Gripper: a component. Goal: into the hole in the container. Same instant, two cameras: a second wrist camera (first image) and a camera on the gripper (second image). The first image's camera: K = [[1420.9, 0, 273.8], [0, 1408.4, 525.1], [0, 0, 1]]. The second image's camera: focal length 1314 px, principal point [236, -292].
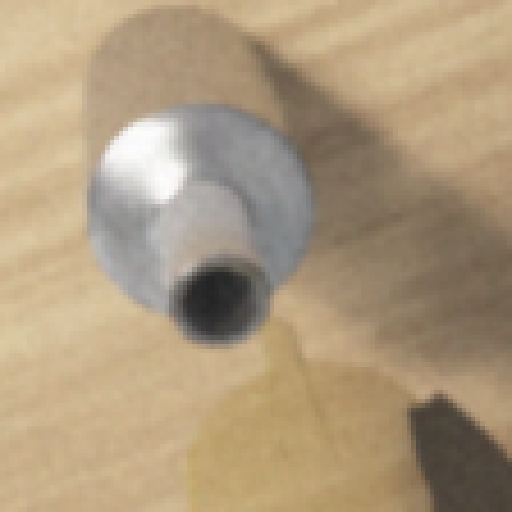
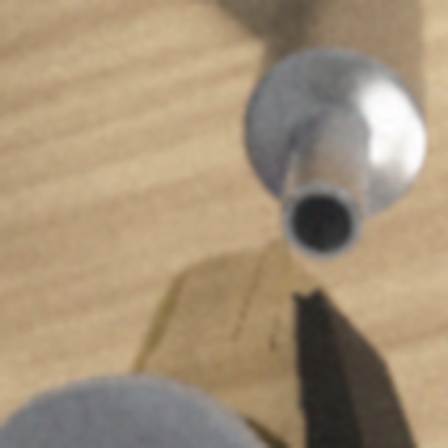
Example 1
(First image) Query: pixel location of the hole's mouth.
[220, 304]
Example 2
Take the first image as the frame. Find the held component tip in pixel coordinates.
[275, 332]
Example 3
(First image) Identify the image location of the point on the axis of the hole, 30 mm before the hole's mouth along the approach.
[250, 445]
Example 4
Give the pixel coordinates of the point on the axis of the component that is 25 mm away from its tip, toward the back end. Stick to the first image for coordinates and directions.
[314, 475]
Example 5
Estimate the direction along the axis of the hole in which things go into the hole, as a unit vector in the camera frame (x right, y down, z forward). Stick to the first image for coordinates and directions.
[-0.12, -0.55, 0.82]
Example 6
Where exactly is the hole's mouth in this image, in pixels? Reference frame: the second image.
[321, 223]
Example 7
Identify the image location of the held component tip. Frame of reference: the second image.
[278, 251]
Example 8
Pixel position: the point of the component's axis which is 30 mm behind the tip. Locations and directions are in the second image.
[243, 382]
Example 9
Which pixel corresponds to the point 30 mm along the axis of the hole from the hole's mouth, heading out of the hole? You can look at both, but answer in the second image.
[301, 365]
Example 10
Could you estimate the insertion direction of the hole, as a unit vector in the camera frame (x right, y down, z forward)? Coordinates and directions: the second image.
[0.14, -0.14, 0.98]
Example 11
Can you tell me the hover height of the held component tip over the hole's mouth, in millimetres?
7.5 mm
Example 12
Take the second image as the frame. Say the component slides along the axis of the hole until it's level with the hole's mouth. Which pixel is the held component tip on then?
[284, 220]
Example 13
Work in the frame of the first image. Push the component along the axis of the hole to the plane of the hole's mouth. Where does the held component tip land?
[266, 301]
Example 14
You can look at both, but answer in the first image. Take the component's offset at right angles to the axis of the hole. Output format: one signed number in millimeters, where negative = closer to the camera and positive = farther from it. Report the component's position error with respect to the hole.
1.0
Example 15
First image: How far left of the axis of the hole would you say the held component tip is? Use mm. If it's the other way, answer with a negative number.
-4.9
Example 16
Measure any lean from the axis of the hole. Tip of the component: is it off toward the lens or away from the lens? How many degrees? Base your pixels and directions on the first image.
Toward the lens, 5°
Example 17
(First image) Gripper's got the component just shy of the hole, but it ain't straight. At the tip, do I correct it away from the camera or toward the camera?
Away
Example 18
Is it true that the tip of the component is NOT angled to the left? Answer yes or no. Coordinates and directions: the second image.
yes
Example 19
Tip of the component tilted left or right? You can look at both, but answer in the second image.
Right
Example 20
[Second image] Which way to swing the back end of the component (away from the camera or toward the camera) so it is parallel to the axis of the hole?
away
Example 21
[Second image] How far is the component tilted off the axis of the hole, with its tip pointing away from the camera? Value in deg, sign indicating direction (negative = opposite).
5
